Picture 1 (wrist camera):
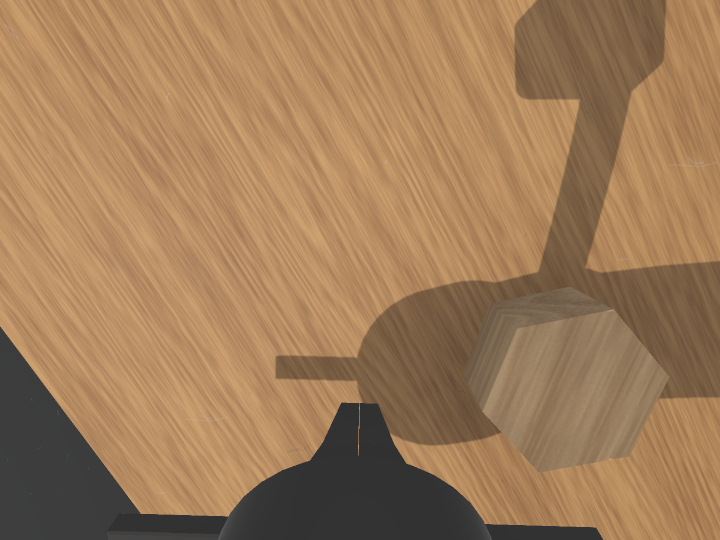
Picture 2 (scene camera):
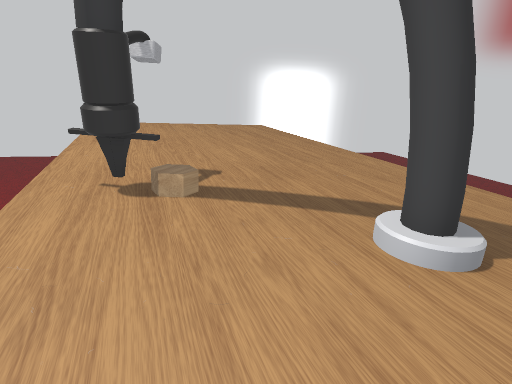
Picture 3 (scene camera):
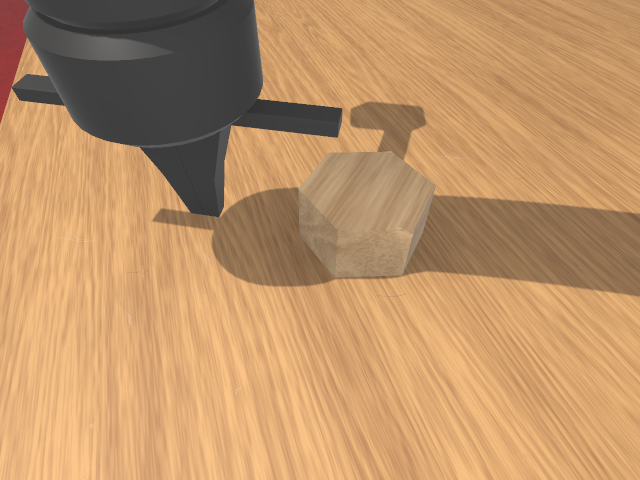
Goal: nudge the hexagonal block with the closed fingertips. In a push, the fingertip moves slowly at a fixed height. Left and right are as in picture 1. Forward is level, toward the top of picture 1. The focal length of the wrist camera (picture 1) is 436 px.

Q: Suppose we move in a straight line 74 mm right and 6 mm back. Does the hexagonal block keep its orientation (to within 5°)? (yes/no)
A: no

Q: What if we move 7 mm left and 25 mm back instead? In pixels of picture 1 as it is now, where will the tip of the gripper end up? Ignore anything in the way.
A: [341, 471]

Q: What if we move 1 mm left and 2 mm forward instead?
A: [356, 403]
